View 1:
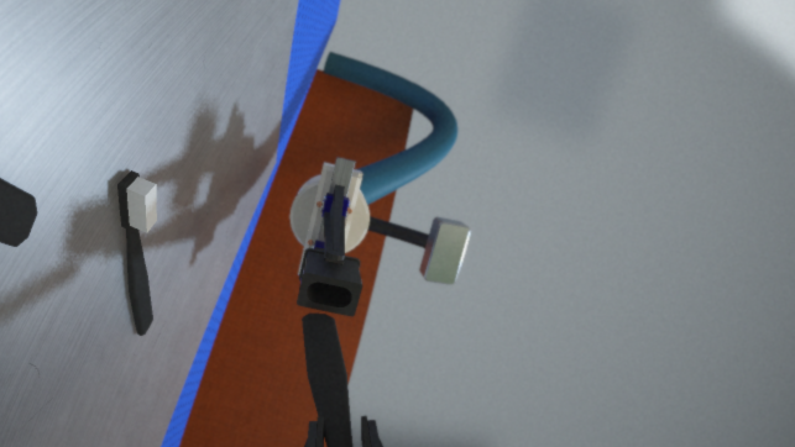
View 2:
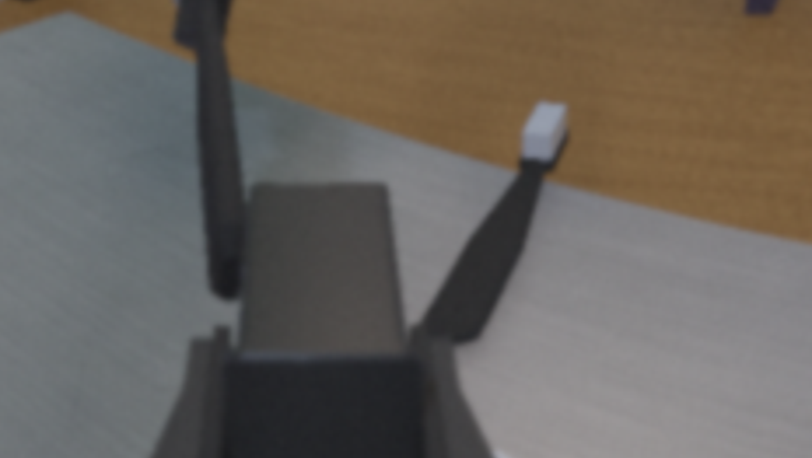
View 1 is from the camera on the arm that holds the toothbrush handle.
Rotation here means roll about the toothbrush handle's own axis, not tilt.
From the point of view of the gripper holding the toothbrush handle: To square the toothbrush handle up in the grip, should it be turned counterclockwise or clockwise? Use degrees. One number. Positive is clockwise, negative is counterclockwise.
-9
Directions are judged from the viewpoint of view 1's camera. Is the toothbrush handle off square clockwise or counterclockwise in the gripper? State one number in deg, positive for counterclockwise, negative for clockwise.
-9
